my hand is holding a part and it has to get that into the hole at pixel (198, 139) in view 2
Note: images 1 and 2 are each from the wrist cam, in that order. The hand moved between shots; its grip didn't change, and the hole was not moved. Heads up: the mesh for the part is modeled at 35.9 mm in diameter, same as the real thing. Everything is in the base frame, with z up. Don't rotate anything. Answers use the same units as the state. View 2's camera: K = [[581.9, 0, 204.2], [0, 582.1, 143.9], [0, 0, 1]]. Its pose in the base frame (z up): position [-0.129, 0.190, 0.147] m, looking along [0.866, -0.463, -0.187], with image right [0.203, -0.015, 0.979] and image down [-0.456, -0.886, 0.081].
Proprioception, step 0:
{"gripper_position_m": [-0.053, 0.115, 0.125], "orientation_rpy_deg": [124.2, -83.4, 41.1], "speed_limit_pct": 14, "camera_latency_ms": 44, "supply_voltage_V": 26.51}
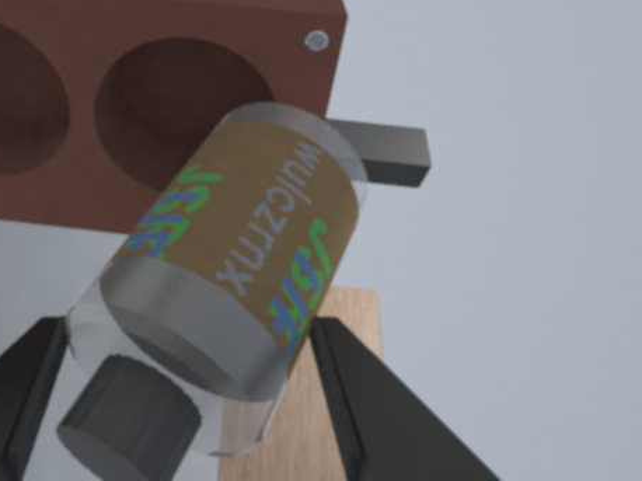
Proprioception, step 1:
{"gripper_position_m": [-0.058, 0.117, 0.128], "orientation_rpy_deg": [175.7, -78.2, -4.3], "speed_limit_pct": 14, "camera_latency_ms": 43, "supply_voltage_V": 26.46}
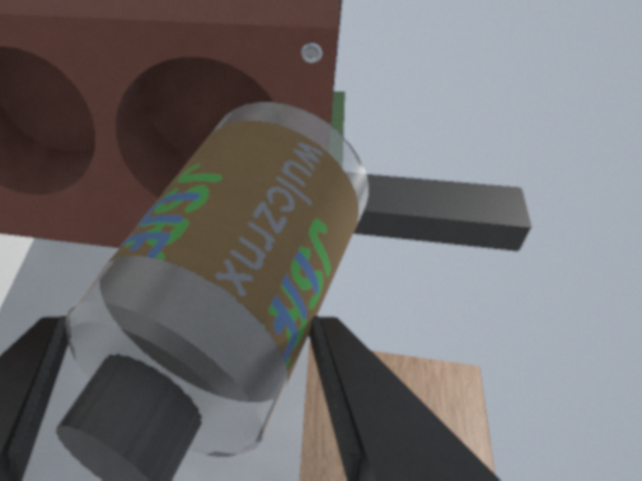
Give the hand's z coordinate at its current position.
0.128 m
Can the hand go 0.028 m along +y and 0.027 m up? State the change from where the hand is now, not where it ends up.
[0.000, 0.028, 0.027]
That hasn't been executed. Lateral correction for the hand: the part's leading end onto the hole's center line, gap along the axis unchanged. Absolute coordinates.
[-0.058, 0.115, 0.105]
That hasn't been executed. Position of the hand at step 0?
[-0.053, 0.115, 0.125]
